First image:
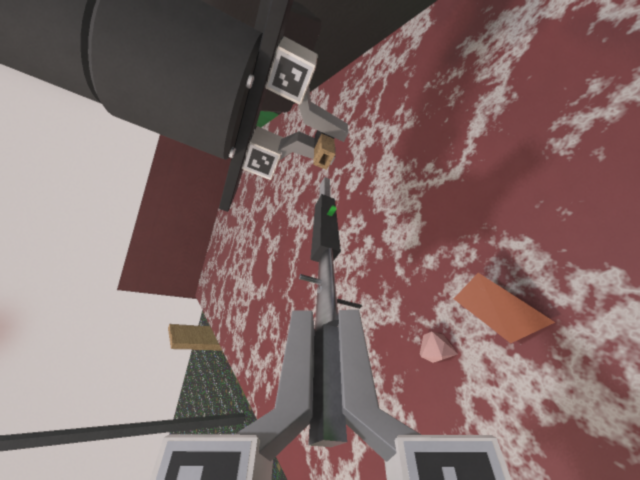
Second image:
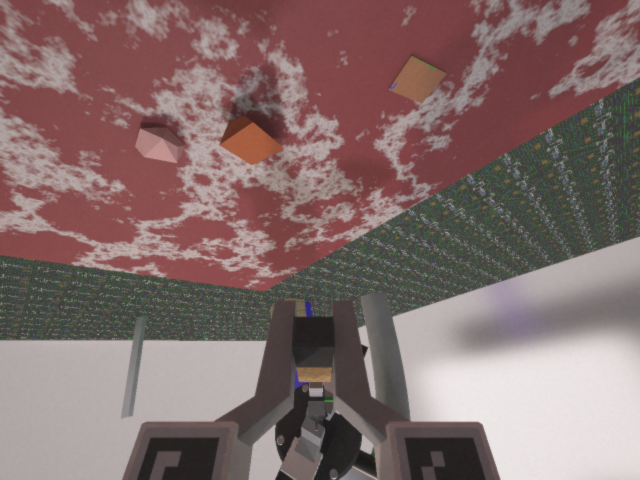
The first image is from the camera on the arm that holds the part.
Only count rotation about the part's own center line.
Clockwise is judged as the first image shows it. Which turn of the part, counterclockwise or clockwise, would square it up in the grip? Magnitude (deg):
27 degrees counterclockwise

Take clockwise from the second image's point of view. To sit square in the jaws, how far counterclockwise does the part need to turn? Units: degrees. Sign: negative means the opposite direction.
-27

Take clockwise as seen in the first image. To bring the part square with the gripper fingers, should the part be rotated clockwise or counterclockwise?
counterclockwise

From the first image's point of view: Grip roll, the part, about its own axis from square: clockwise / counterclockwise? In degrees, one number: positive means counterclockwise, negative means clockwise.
-27
